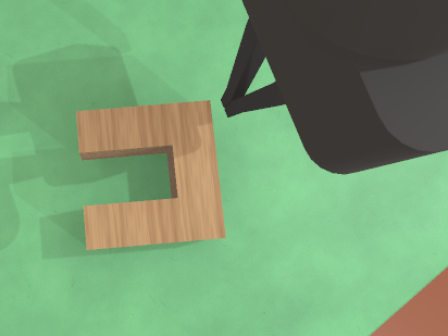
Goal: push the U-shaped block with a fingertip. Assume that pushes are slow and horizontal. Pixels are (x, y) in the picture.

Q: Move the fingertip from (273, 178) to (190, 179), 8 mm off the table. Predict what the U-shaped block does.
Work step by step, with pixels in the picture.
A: In the picture, it goes mostly left.
The center of mass is at (155, 175).
The push's line passes through the center of mass.
Pushing left, through the center of mass, slides it with almost no turn.
Answer: It slides along with almost no turn.
